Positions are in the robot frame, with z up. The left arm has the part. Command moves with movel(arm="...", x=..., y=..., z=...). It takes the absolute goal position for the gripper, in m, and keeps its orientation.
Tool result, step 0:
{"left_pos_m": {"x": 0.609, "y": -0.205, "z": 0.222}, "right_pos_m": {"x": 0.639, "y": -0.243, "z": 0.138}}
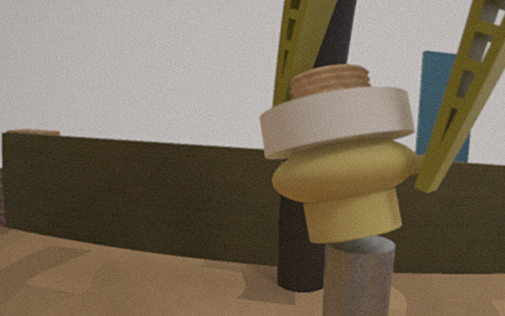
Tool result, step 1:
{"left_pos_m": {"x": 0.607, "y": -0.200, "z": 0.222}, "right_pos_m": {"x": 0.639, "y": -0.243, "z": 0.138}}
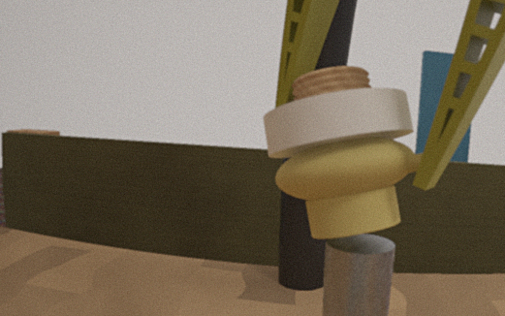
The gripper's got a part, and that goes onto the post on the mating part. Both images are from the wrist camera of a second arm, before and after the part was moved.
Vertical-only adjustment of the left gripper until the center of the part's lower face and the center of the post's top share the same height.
movel(arm="left", x=0.607, y=-0.200, z=0.217)

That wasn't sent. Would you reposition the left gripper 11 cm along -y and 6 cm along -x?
movel(arm="left", x=0.547, y=-0.310, z=0.222)
